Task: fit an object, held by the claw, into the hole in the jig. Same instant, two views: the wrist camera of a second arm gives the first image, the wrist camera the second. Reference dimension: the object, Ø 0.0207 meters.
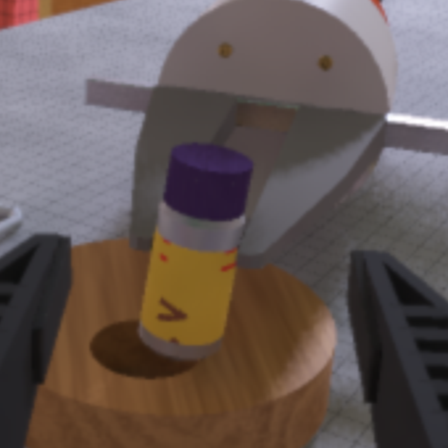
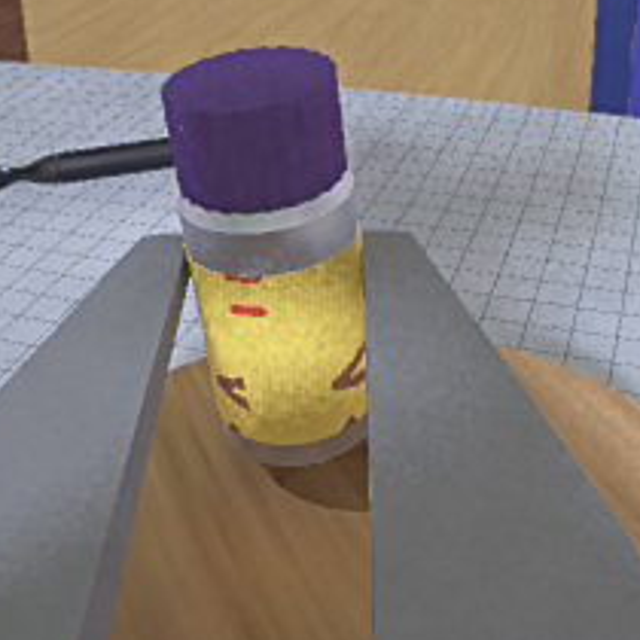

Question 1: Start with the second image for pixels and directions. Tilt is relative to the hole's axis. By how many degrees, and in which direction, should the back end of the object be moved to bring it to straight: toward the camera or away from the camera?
2°, away from the camera

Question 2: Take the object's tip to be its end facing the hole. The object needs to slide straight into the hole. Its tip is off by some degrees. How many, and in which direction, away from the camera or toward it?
2 degrees, away from the camera.

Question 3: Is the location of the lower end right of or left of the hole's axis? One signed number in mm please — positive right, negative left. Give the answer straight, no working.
-8

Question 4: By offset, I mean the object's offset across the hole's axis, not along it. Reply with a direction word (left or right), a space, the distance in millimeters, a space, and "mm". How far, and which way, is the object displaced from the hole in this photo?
left 8 mm

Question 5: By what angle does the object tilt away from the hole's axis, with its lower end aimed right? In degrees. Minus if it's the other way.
+5

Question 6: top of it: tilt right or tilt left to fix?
right
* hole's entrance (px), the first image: [146, 347]
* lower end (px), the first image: [178, 343]
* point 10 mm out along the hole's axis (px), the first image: [148, 312]
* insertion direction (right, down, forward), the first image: [-0.07, 0.95, 0.30]
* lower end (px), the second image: [301, 425]
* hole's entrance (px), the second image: [363, 441]
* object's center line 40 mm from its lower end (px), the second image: [259, 154]
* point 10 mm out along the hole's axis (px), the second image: [363, 381]
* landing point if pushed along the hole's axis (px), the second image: [302, 442]
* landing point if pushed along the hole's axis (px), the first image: [177, 353]
